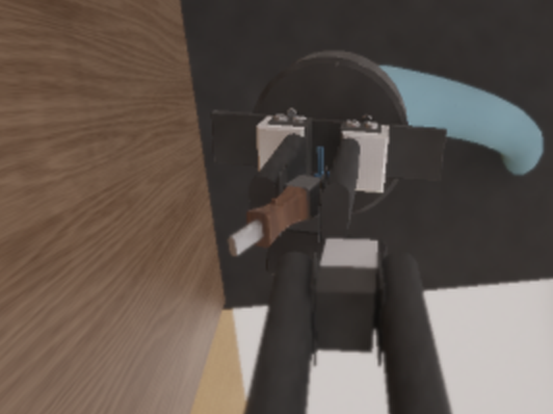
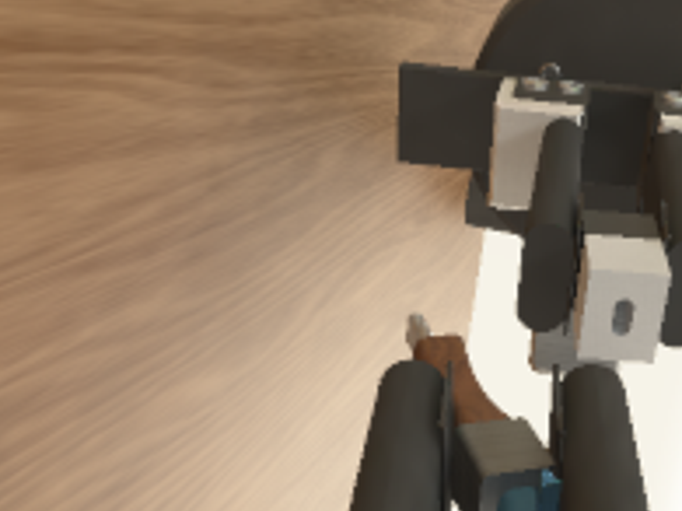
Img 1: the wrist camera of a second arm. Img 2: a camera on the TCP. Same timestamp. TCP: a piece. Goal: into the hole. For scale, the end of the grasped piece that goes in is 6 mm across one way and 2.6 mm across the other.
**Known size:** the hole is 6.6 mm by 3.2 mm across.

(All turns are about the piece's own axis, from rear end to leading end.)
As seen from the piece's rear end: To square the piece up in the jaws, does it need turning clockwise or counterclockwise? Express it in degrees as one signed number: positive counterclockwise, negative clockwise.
4
